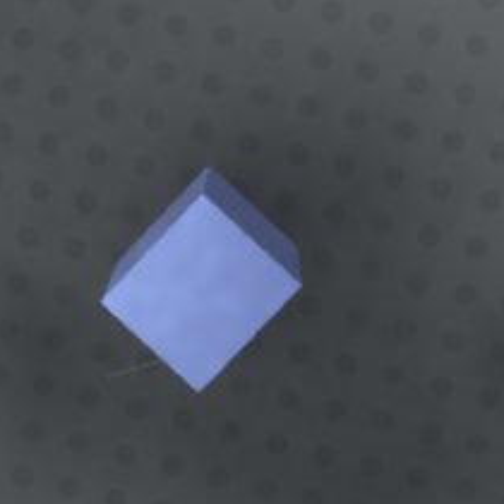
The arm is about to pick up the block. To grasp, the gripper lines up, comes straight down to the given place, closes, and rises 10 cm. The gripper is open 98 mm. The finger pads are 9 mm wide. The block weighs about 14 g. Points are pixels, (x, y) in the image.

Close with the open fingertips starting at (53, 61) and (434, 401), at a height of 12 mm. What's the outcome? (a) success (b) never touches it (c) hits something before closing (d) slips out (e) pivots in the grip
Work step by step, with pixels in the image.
Way in: clear.
The fingers overlap it by 11 mm from their tips.
Width at the pads: 24 mm
Once gripped, the pads press on it head-on.
Weight: about 14 g
Center of mass: (204, 272), 12 mm horizontally from the middle of where it's gripped
The pads can hold that.
Answer: a
